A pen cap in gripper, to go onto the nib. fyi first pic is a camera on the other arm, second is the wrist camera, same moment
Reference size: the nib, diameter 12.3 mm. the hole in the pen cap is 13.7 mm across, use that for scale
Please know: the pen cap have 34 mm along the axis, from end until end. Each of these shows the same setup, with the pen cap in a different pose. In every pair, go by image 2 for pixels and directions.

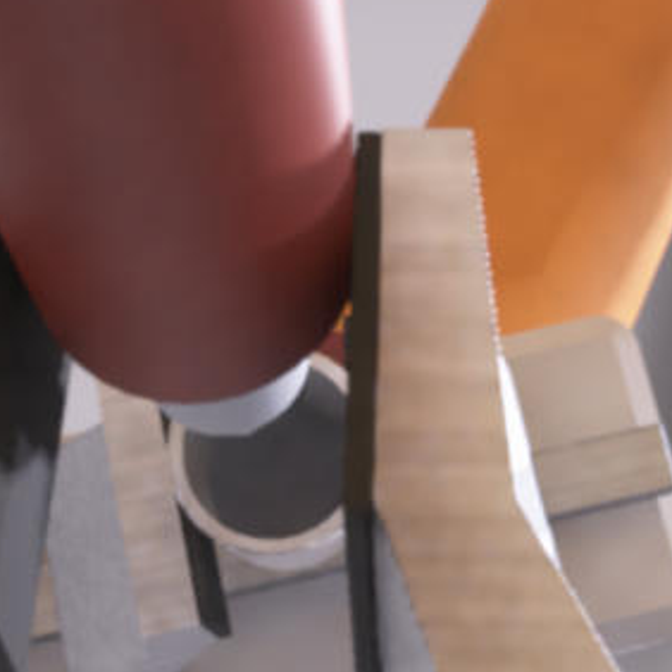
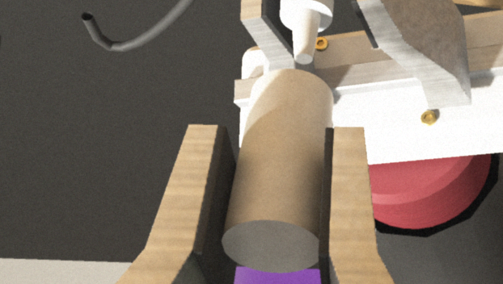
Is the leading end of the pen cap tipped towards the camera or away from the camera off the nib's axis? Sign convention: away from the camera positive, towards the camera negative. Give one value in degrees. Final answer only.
13
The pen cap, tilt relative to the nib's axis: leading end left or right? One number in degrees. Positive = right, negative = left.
2
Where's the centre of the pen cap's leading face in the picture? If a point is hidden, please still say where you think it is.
(292, 97)
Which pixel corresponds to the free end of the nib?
(303, 58)
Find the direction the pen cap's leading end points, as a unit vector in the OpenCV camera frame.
[0.04, -0.74, 0.67]

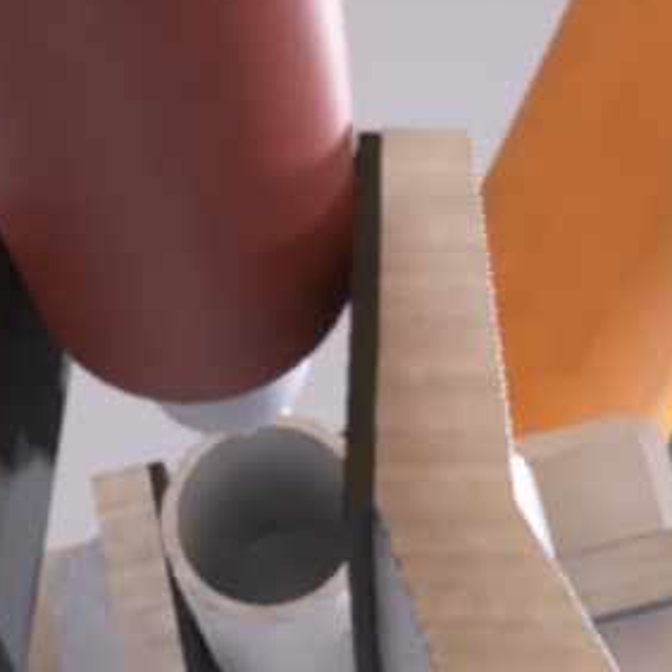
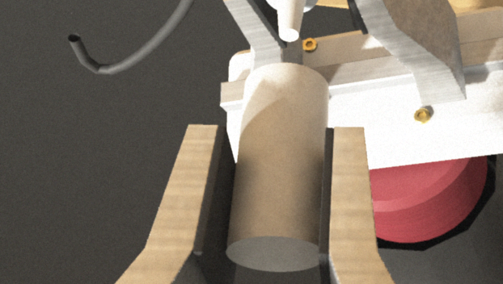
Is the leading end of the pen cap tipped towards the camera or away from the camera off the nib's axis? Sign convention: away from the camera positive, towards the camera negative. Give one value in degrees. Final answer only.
0
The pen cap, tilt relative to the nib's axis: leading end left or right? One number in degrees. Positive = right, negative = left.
0
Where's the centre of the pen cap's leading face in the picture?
(287, 87)
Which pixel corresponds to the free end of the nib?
(289, 35)
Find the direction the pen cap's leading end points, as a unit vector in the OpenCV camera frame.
[0.01, -0.84, 0.54]

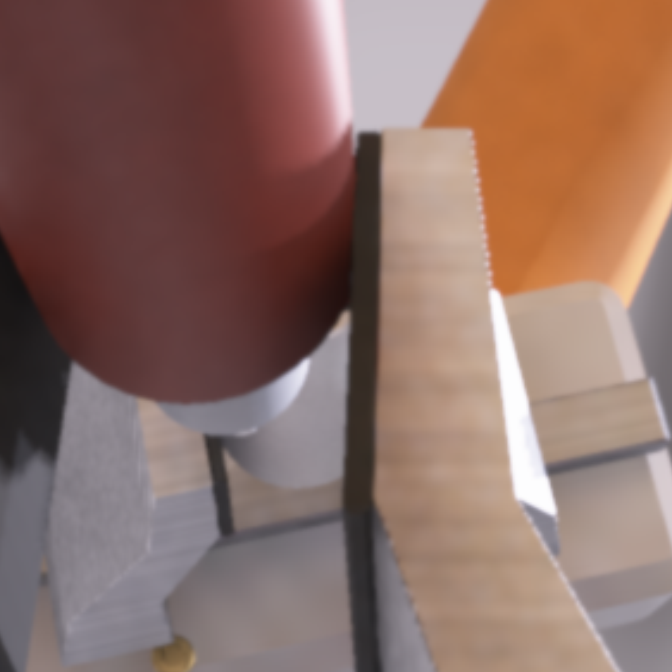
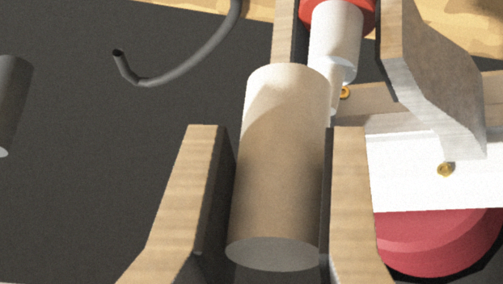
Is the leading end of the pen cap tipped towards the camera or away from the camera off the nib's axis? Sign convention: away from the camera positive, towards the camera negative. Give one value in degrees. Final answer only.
0
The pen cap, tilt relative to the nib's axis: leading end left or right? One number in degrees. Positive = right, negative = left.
-3
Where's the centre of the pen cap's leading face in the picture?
(289, 87)
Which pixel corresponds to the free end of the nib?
(327, 111)
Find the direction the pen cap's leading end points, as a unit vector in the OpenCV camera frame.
[0.03, -0.85, 0.53]
